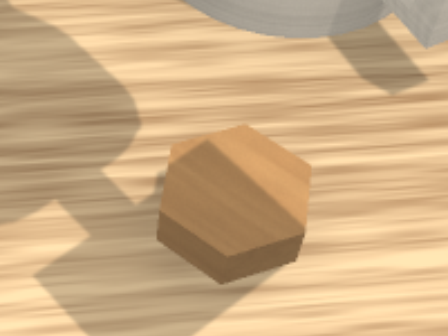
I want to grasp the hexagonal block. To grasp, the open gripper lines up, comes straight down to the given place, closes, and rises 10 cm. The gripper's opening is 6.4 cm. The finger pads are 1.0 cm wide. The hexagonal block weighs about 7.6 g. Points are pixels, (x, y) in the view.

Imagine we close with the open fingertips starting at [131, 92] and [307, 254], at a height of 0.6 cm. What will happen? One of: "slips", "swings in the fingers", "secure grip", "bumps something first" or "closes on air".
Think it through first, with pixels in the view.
Way in: clear.
The fingers overlap it by 0.7 cm from their tips.
Width at the pads: 3.6 cm
Once gripped, the pads press on it about 10° from head-on.
Weight: about 7.6 g
Center of mass: [233, 202], 0.4 cm horizontally from the middle of where it's gripped
The pads can hold that.
Answer: secure grip
